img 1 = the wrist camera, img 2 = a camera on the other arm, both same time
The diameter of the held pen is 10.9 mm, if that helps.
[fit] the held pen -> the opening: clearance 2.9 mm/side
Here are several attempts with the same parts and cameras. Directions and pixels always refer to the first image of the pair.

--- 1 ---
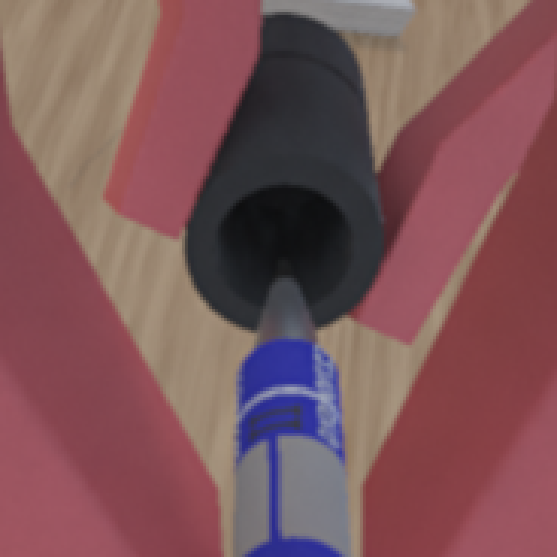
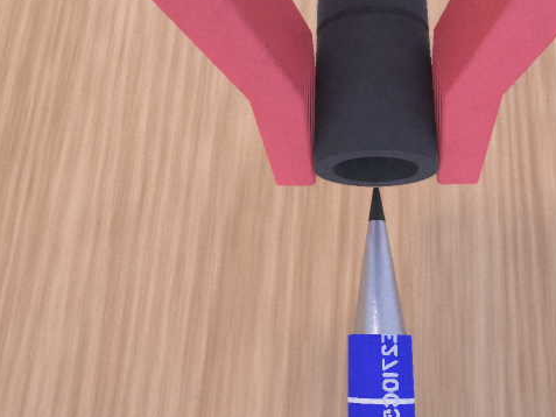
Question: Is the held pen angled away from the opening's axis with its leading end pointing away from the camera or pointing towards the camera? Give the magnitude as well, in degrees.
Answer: 0°

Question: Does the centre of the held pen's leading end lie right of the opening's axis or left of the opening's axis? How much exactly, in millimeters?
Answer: 0.0 mm

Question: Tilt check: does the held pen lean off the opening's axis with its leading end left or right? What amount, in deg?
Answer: 0°

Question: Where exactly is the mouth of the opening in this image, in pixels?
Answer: (283, 249)

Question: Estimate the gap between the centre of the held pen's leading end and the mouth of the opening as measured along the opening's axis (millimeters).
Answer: 3.5

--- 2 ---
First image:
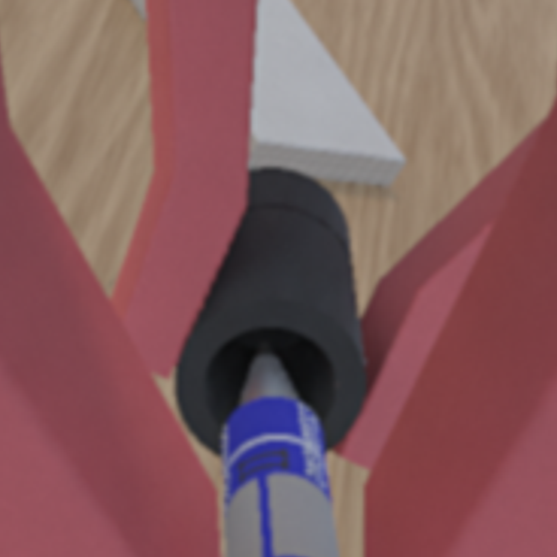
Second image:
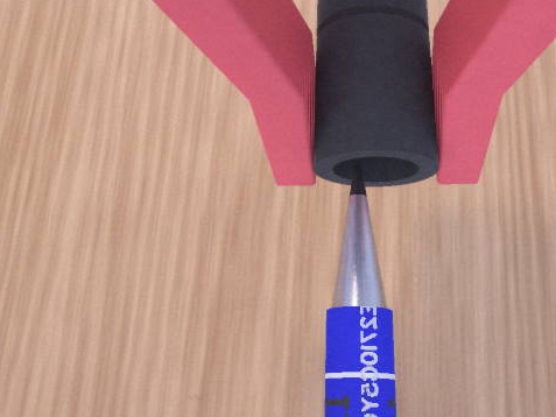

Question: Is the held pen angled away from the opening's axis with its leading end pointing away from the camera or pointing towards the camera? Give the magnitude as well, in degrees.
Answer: 3° away

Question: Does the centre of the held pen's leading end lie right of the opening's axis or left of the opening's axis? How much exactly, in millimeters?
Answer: 0.6 mm left

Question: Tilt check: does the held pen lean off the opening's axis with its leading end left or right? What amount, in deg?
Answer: 2° left

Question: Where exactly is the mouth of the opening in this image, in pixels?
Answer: (269, 387)

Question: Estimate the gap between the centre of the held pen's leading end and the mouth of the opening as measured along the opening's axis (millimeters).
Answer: 0.2

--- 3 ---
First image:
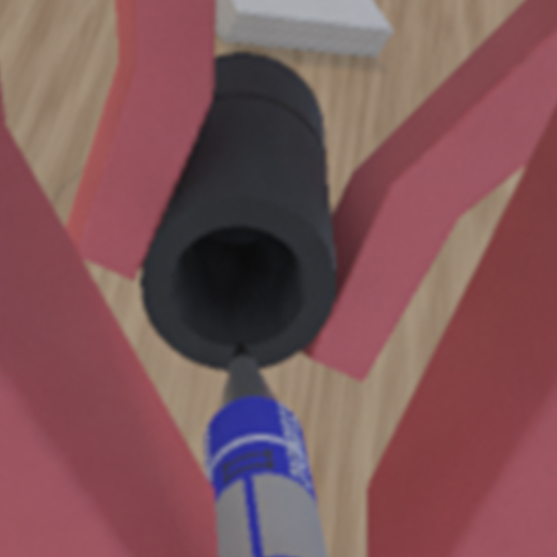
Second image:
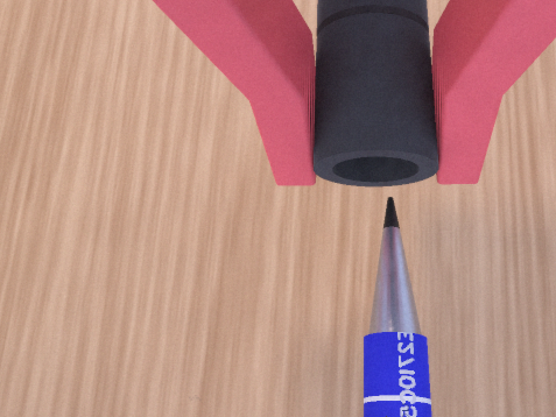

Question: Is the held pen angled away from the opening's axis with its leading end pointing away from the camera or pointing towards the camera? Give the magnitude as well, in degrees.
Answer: 8° away

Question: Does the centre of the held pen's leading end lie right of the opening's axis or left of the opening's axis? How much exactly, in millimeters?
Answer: 0.3 mm right

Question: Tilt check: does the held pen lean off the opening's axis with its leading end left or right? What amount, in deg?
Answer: 4° left

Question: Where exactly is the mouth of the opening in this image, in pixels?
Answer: (237, 288)

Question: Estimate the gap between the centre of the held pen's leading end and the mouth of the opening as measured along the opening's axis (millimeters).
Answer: 4.2
